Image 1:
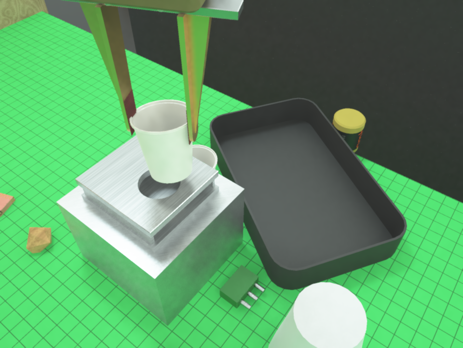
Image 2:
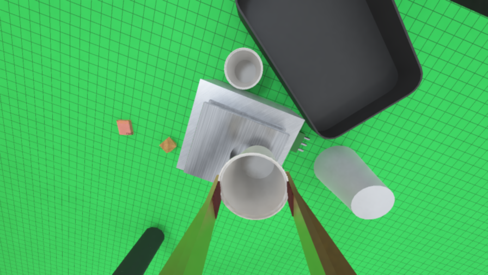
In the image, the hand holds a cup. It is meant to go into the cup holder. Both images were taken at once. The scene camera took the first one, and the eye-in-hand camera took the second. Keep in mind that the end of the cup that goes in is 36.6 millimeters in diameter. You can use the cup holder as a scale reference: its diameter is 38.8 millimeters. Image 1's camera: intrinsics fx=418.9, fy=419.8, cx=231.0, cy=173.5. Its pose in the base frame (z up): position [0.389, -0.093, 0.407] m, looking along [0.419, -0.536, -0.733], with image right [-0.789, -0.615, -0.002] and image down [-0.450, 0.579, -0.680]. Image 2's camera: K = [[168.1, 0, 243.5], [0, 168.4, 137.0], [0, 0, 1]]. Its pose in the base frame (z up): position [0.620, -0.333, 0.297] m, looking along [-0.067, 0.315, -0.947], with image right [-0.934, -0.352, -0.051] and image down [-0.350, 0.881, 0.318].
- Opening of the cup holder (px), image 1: (159, 182)
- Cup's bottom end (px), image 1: (171, 170)
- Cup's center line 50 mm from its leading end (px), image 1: (163, 120)
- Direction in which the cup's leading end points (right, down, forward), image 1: [0.05, 0.79, 0.61]
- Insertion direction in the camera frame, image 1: [0.00, 0.68, 0.73]
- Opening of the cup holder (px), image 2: (246, 159)
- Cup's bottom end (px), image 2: (257, 162)
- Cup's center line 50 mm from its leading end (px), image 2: (253, 184)
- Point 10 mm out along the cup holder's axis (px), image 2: (246, 163)
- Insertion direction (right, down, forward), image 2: [0.05, -0.32, 0.95]
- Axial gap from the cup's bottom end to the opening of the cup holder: 15.5 mm
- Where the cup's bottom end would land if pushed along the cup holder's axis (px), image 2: (257, 156)
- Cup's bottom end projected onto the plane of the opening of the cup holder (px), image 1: (173, 181)
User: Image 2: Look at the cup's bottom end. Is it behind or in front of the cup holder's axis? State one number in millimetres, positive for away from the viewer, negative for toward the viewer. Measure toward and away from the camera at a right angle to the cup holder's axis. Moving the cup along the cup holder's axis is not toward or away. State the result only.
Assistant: -4.3
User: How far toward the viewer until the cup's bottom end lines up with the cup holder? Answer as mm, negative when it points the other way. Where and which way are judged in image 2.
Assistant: -4.3
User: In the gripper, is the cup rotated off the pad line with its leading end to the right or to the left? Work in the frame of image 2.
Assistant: Right
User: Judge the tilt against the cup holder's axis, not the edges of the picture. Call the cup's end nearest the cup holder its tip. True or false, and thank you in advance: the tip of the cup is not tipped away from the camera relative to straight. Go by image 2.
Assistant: False
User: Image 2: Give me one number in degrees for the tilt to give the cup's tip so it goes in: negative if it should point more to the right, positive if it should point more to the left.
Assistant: +5°
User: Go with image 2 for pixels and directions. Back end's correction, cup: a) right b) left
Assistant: a
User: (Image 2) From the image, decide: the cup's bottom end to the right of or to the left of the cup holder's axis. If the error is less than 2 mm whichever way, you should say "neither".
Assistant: Right
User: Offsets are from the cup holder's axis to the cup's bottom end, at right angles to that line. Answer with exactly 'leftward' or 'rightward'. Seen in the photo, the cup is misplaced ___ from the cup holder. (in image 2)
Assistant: rightward
